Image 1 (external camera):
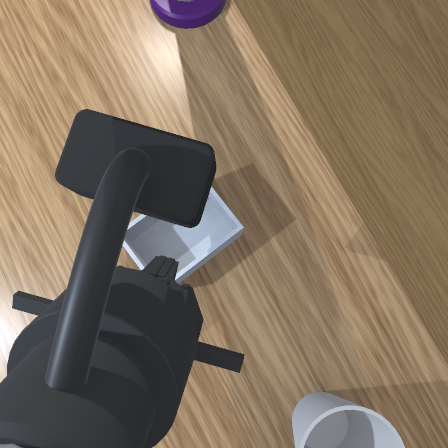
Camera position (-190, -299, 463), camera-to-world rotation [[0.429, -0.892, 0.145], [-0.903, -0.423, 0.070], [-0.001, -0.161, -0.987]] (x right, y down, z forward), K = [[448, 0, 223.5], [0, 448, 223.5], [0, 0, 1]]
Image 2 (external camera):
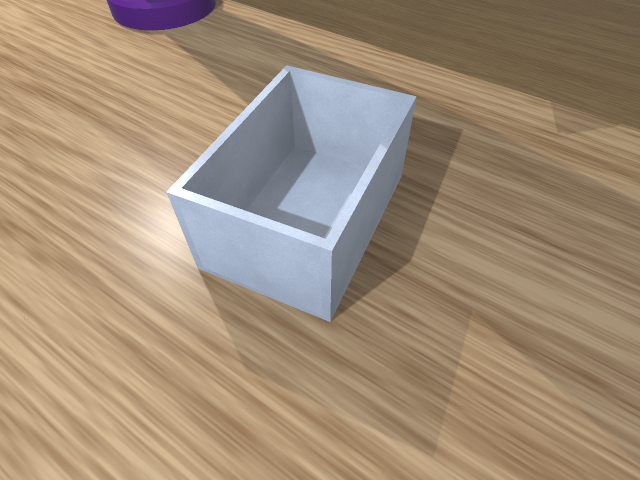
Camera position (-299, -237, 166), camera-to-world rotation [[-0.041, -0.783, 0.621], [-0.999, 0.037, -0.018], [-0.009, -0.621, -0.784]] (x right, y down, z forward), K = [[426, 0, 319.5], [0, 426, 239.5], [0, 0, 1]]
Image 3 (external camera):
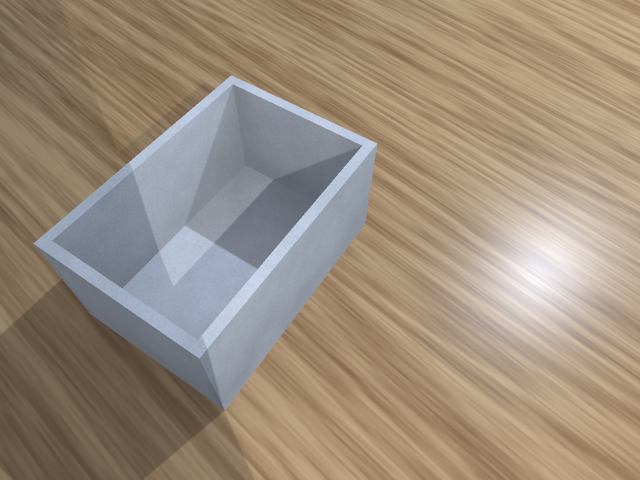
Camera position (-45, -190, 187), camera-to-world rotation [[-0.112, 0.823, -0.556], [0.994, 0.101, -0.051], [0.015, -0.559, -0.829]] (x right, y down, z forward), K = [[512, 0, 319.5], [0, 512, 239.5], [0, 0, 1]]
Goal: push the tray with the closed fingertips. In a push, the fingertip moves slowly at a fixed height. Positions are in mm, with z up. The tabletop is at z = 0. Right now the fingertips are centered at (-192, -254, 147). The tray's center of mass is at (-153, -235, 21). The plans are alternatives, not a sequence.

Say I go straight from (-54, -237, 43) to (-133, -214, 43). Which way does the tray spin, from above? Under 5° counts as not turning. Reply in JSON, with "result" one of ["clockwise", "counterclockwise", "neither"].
{"result": "counterclockwise"}

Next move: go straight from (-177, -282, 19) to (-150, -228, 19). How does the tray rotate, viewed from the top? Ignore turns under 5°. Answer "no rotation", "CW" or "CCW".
no rotation

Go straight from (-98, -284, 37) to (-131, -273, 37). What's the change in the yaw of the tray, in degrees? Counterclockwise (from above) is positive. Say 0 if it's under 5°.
-19

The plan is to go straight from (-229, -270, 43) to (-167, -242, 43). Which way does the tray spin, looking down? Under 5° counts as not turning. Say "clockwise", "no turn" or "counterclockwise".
clockwise

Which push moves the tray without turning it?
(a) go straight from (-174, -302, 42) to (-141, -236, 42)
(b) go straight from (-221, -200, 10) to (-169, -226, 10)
(b)
